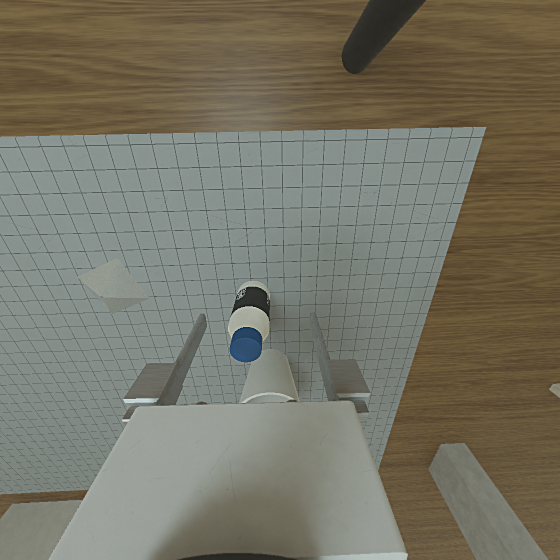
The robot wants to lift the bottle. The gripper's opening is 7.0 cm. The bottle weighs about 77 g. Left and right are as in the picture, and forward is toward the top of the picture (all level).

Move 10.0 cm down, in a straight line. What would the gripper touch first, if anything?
Nothing

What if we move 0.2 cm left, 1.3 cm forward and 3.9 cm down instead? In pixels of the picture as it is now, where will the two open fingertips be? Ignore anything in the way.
(214, 278) and (300, 277)

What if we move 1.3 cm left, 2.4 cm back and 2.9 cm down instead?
(203, 323) and (287, 322)

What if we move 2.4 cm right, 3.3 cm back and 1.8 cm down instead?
(247, 339) and (332, 338)

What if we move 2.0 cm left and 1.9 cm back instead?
(181, 342) and (279, 341)

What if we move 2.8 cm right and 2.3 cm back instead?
(250, 344) and (345, 343)

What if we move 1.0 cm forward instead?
(204, 307) and (310, 305)

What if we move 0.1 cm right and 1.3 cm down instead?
(212, 309) and (307, 308)

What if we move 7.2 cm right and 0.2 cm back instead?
(312, 320) and (411, 319)
